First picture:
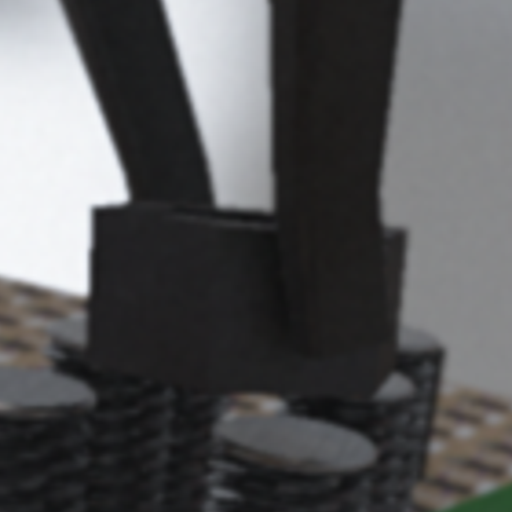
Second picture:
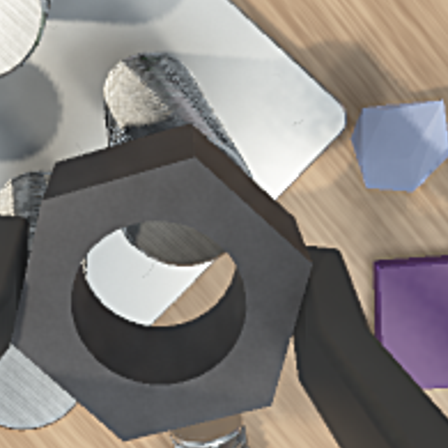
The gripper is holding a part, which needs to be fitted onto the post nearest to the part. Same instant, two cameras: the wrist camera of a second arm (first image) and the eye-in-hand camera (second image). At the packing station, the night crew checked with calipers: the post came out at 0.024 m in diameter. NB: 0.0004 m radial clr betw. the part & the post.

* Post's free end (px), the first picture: (296, 436)
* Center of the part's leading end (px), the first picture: (246, 369)
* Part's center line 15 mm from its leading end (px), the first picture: (254, 258)
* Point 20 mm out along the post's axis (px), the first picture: (316, 293)
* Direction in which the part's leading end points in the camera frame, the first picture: [-0.10, 0.96, 0.27]
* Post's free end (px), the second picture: (185, 202)
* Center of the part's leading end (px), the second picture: (158, 254)
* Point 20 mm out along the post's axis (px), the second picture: (198, 240)
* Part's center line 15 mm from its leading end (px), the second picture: (158, 290)
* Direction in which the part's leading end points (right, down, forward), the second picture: [0.10, -0.22, 0.97]
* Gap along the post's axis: 8 mm
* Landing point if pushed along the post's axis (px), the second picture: (154, 237)
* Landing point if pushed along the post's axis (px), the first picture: (239, 427)

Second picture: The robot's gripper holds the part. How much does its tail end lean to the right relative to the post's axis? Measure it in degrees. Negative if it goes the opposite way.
-4.4

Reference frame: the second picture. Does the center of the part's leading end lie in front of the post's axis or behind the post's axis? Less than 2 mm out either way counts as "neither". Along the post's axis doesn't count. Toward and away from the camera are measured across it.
Behind

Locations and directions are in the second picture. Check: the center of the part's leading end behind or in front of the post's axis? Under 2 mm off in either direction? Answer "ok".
Behind

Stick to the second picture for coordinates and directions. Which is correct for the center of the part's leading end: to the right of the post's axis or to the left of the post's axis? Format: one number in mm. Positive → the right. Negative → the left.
-7

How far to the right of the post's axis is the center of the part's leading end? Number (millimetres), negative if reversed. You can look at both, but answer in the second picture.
-7

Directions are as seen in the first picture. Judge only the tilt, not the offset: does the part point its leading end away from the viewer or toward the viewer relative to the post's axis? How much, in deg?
2.9° toward

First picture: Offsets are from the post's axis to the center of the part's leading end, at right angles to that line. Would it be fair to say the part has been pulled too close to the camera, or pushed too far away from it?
pushed
